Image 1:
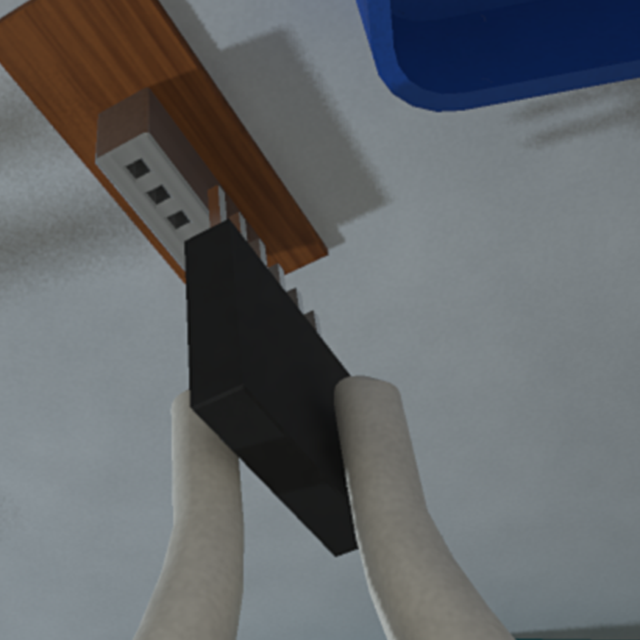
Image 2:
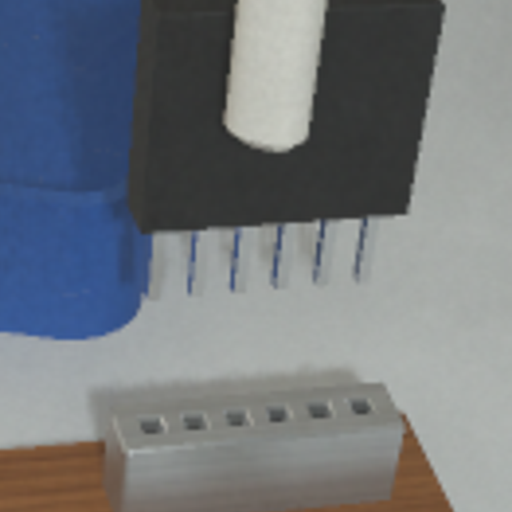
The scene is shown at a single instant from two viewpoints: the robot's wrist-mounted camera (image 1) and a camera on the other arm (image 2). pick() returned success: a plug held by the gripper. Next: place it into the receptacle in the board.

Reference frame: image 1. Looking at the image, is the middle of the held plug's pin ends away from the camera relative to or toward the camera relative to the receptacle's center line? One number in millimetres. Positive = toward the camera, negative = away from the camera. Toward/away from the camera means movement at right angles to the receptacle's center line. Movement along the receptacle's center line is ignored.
3.0
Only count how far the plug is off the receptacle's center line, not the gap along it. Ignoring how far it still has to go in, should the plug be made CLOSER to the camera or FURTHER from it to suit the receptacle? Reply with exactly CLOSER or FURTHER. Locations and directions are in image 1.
FURTHER
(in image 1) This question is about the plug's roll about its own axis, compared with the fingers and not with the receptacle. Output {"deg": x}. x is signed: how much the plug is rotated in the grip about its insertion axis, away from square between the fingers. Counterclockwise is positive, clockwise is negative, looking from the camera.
{"deg": 30}
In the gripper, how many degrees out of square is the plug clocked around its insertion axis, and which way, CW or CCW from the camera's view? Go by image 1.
30° CCW
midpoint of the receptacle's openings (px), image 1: (188,233)
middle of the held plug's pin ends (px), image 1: (266,256)
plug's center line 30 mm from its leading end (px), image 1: (287,431)
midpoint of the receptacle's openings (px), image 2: (258,414)
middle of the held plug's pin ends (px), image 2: (258,287)
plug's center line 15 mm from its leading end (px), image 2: (272,175)
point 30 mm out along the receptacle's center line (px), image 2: (288,193)
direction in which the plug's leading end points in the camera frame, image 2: [-0.15, 0.66, 0.74]
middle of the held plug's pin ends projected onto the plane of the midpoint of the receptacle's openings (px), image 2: (249,357)
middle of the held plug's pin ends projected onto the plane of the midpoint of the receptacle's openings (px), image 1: (260,210)
